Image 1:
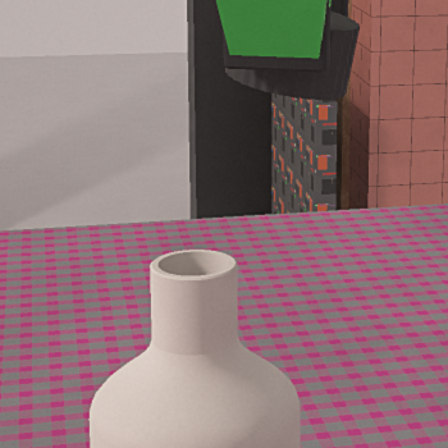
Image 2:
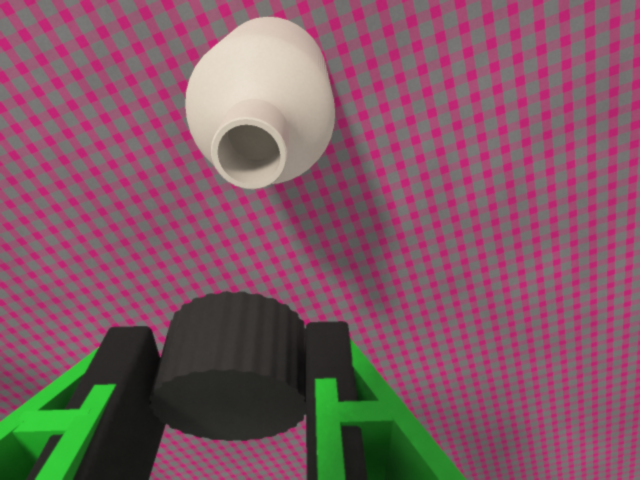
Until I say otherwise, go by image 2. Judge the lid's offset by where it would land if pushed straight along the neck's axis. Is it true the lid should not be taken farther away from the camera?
Yes

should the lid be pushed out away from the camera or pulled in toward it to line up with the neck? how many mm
pulled in toward the camera, 16.1 mm

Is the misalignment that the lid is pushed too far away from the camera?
Yes

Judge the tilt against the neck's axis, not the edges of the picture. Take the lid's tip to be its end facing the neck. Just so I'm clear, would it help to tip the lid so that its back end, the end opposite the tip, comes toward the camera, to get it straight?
Yes

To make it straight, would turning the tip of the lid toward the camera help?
No

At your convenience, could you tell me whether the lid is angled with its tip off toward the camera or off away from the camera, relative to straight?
Toward

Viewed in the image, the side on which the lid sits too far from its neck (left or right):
Right

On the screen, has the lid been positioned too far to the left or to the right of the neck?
It has been positioned too far to the right.

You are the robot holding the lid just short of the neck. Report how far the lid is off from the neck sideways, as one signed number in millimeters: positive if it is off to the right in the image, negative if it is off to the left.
+5.5 mm

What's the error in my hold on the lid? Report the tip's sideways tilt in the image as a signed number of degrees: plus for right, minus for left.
-3°

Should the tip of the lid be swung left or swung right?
It should be swung right.

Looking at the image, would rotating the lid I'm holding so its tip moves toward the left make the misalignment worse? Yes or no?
Yes
